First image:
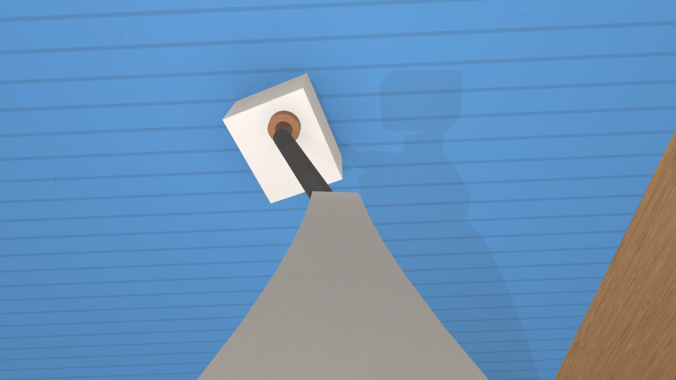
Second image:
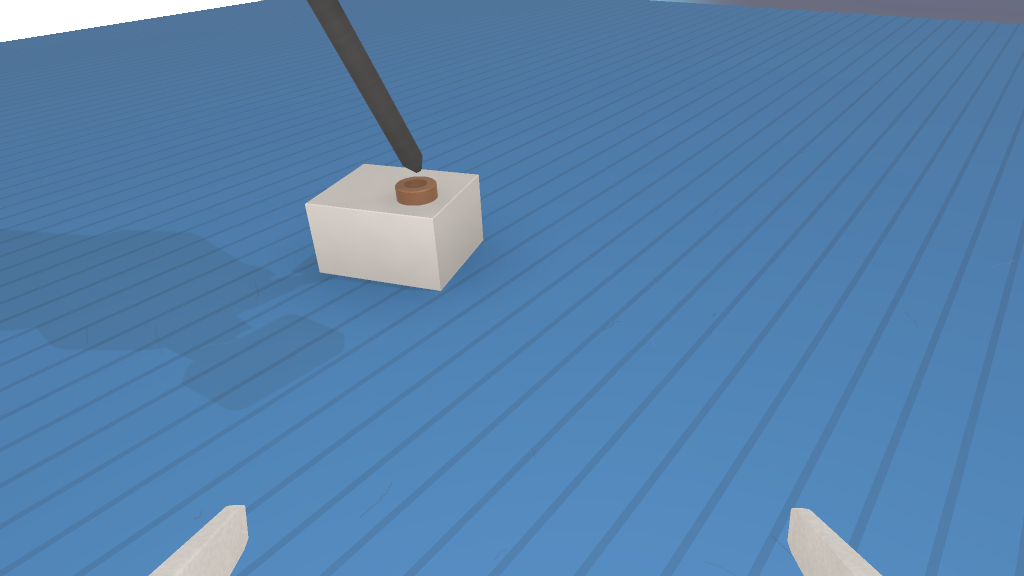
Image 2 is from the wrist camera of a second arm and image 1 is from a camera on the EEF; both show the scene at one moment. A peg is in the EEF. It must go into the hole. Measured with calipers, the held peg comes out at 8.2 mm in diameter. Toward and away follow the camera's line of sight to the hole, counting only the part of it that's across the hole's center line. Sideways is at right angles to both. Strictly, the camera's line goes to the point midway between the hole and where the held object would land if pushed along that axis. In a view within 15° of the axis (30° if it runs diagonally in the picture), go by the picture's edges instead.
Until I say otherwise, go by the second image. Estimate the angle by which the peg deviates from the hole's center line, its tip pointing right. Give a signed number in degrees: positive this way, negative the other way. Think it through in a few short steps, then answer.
Tip at (418, 170)
50 mm back along its center line: (350, 49)
If it were straight, that would be at (400, 26)
The difference has a component of 52.4 px left
At about 3.13 px/mm, that's 52.4 / 3.13 = 16.7 mm
Its tail end leans asin(16.7 / 50) = 20° that way, so its tip points right
=> 20
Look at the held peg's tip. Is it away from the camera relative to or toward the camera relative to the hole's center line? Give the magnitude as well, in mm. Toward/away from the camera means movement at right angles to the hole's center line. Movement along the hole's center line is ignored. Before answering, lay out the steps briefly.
The second image: tip at (418, 170), hole at (415, 183)
The first image: tip at (278, 133), hole at (283, 130)
Let g be the gap along the axis, d the offset away from the second image's camera, and s the offset to the right in the second image
s ≈ 1.5 mm
In the second image it looks 4.8 mm out along the axis: 0.93 g + 0.37 d = 4.8
In the first image it looks 2.1 mm out along the axis: 0.39 g + 0.87 d - 0.31 s = 2.1
Solving: g = 4.9 mm, d = 0.8 mm
=> 0.8 mm away
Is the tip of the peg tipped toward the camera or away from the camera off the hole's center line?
Away
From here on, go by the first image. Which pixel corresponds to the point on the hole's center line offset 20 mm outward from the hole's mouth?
(278, 147)
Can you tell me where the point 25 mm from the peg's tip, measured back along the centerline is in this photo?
(295, 157)
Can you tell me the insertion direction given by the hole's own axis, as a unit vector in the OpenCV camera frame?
[-0.01, -0.52, 0.86]
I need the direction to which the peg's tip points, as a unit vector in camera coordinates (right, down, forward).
[-0.40, -0.52, 0.75]
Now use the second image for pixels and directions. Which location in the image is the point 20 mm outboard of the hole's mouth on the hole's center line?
(409, 131)
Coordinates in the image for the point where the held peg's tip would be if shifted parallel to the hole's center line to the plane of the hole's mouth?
(419, 182)
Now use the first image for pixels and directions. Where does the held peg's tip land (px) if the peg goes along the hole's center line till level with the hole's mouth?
(280, 129)
